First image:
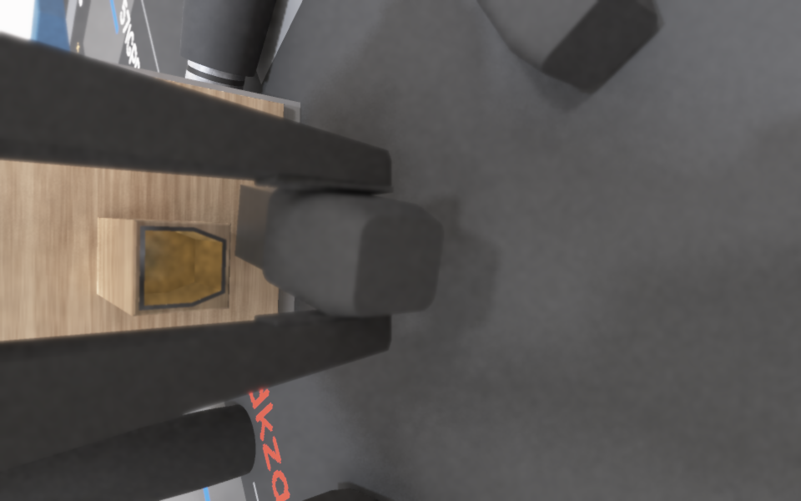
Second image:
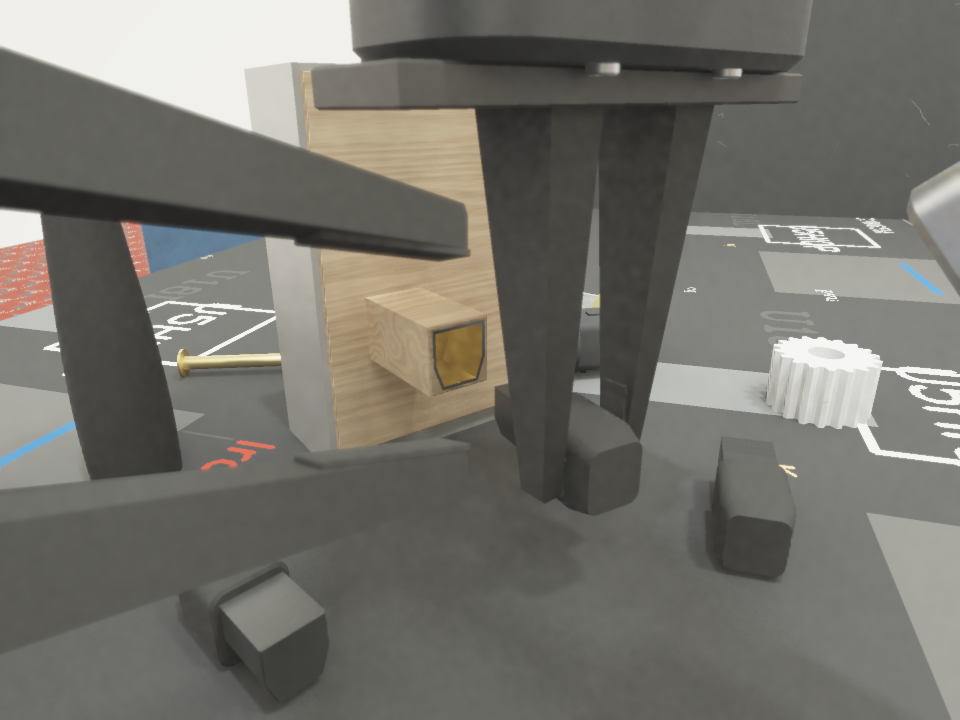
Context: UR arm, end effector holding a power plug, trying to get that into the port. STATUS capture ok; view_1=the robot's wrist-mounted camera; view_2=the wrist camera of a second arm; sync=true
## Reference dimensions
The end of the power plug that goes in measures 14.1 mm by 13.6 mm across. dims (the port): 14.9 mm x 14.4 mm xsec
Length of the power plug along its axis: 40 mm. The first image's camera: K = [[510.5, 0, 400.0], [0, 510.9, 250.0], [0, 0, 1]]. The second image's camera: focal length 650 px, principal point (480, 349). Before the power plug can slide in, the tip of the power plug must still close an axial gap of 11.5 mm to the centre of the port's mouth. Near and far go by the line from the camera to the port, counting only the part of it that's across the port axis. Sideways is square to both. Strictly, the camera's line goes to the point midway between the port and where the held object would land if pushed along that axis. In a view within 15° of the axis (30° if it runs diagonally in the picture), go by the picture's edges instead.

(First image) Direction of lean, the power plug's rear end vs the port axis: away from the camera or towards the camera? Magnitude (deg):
Away, 1°

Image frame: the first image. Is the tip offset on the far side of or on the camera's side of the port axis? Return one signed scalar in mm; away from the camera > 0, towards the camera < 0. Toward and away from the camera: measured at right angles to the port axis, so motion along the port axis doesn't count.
11.5

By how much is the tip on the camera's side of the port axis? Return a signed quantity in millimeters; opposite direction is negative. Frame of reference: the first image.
-11.5

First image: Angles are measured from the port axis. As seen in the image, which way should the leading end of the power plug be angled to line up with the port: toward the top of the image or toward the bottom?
bottom

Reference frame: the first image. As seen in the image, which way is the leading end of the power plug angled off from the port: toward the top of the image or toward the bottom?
top

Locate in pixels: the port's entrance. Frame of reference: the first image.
(185, 267)

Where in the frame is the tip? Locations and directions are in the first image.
(271, 221)

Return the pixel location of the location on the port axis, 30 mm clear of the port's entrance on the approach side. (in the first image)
(248, 283)

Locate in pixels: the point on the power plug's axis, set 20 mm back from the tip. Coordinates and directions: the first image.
(324, 240)

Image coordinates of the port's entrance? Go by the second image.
(459, 355)

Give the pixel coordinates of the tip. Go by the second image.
(516, 405)

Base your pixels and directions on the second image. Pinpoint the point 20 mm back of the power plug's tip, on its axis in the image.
(560, 438)

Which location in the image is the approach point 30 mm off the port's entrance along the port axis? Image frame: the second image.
(534, 394)

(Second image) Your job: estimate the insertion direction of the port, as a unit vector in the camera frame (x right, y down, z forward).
[-0.59, -0.28, 0.76]

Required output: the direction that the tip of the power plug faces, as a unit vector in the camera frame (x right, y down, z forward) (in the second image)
[-0.47, -0.31, 0.83]

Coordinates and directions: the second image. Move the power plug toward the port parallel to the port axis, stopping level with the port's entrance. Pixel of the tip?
(490, 391)

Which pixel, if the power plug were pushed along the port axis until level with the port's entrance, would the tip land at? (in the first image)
(246, 220)

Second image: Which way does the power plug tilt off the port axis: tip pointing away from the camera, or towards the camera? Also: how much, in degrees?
Away, 6°

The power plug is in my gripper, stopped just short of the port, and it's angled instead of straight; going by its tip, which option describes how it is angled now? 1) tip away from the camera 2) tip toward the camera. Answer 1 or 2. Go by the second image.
1
